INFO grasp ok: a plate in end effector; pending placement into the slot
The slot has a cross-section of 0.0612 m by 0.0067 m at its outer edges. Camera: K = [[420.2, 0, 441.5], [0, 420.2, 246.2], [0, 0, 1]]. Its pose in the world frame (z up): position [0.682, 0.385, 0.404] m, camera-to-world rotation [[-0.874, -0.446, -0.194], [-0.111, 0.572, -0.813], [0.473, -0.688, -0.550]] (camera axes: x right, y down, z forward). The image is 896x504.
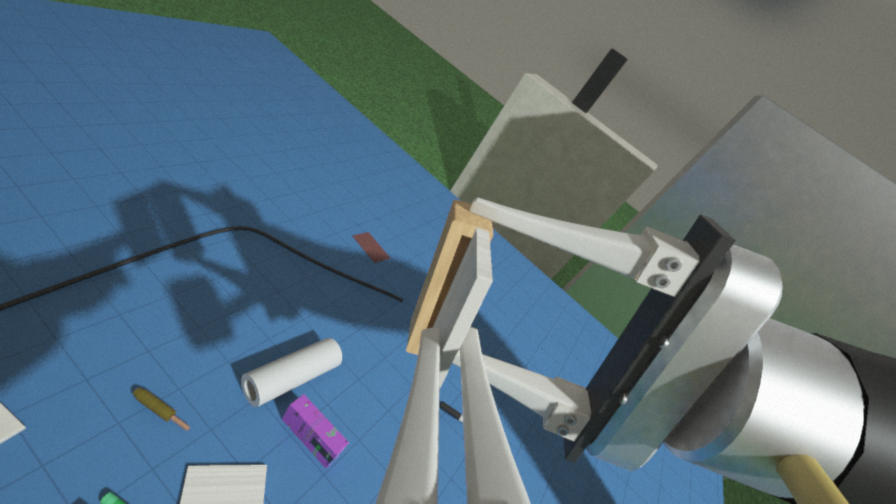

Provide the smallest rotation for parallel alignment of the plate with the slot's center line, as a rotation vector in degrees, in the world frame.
[0, 0, 2]

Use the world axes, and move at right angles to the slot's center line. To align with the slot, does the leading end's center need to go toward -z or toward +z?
-z

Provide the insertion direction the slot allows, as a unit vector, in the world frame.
[0.00, -0.99, -0.16]

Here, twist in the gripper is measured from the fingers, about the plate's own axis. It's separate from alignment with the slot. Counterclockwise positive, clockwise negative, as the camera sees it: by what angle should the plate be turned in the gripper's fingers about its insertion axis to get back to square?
20.9°

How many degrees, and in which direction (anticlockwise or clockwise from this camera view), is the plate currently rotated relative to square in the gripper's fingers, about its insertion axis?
20.9°, clockwise

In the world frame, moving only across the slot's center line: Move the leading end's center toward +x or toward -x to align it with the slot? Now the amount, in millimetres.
-x, 1.9 mm

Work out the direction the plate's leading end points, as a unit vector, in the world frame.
[-0.03, -0.99, -0.15]

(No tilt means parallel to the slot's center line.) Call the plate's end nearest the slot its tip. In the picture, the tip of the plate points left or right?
right

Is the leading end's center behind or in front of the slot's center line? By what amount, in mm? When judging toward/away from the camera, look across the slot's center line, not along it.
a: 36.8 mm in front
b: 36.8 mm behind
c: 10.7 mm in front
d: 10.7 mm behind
c

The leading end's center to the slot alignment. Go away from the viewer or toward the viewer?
away

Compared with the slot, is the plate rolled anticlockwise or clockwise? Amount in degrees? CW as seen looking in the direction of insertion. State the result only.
clockwise, 2.0°

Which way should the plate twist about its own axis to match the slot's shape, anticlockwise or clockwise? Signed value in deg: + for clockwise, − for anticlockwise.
-2.0
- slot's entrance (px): [446, 296]
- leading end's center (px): [454, 291]
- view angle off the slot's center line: 34.0°
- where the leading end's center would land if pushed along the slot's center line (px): [455, 276]
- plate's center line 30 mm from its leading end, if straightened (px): [454, 340]
